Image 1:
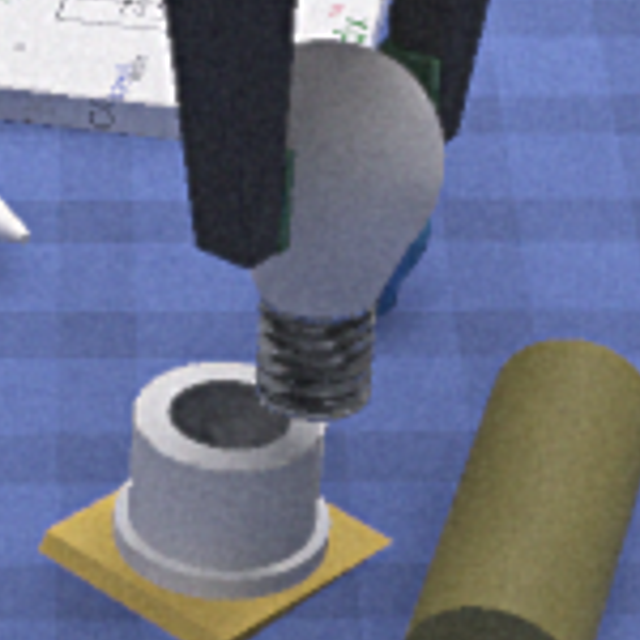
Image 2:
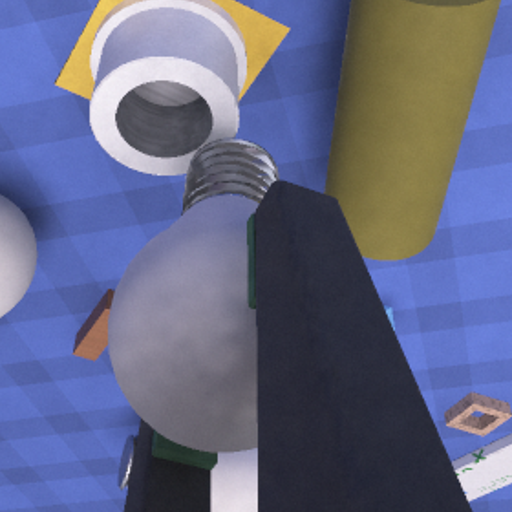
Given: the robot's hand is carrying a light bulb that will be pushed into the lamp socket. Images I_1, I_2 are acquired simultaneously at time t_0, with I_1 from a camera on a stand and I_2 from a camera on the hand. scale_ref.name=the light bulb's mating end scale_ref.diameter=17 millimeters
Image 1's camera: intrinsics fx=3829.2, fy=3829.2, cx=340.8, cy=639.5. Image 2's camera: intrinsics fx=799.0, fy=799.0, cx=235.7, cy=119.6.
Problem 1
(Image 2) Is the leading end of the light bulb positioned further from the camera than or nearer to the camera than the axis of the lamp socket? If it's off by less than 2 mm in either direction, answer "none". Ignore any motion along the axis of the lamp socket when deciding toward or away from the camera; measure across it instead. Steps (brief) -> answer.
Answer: Image 2: leading end at [233, 173], lamp socket at [164, 120]
Image 1: leading end at [313, 395], lamp socket at [229, 414]
Let g be the gap along the axis, d the offset away from image 2's camera, and s the offset to the right in image 2
s ≈ 13.0 mm
In image 2 it looks 8.4 mm out along the axis: 0.61 g + 0.79 d - 0.06 s = 8.4
In image 1 it looks 3.7 mm out along the axis: 0.83 g - 0.55 d - 0.13 s = 3.7
Solving: g = 9.4 mm, d = 4.4 mm
=> Further

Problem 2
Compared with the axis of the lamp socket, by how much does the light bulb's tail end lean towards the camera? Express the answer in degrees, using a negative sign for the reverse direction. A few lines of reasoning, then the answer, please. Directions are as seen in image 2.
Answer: If it were straight, the light bulb would be seen about 41° from end-on
It's seen about 37° from end-on
Its tail end leans 41 - 37 = 4° nearer to the camera, so its leading end points further from the camera
=> 4

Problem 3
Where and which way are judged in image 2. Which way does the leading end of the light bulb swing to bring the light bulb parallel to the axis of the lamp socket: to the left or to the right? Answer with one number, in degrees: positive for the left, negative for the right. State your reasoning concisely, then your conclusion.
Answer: Leading end at [233, 173]
50 mm back along its center line: [219, 405]
If it were straight, that would be at [237, 422]
The difference has a component of 20.1 px to the left
At about 7.63 px/mm, that's 20.1 / 7.63 = 2.6 mm
Its tail end leans asin(2.6 / 50) = 3° that way, so its leading end points to the right
=> 3

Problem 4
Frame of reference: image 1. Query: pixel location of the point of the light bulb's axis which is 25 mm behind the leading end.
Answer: [321, 237]

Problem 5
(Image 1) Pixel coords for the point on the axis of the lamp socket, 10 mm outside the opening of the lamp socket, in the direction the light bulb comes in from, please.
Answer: [234, 356]

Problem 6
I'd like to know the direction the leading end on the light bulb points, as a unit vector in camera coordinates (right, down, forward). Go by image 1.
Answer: [-0.05, 0.84, 0.54]

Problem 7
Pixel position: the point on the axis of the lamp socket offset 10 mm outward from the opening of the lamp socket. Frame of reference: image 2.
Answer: [161, 154]

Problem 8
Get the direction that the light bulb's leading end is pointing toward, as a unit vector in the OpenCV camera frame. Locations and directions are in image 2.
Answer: [0.03, -0.55, 0.84]

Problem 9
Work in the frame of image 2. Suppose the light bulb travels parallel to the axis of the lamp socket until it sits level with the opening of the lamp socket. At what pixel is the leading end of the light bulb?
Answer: [232, 141]

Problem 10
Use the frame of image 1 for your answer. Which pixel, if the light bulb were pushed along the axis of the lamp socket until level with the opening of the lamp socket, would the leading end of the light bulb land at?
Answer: [308, 449]

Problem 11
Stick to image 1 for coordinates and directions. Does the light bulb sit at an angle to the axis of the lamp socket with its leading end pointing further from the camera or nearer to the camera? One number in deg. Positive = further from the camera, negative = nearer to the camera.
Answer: -5

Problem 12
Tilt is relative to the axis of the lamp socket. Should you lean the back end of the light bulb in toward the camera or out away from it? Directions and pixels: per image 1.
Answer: toward
